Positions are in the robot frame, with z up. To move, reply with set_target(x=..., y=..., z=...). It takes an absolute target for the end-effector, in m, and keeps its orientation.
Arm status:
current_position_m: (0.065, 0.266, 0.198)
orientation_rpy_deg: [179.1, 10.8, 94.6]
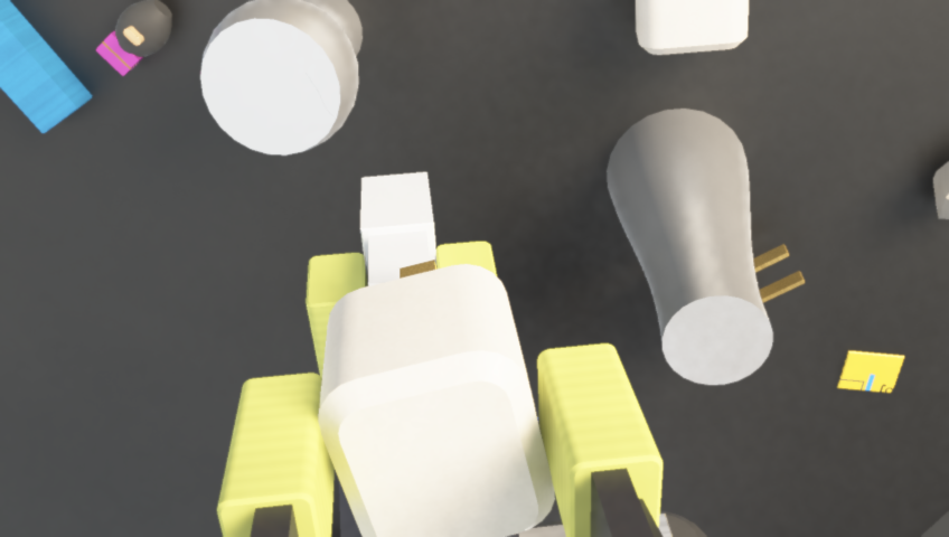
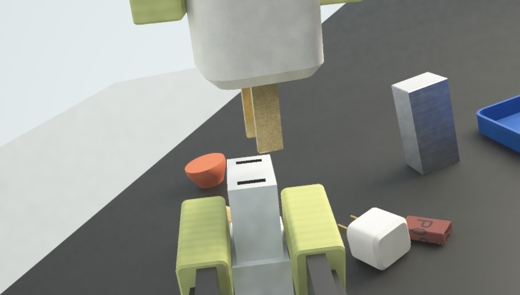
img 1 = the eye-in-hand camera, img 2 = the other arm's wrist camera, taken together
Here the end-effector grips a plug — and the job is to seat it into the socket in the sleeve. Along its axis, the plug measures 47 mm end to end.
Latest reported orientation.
[179.1, 10.8, 94.6]

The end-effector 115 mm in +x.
set_target(x=0.180, y=0.266, z=0.198)
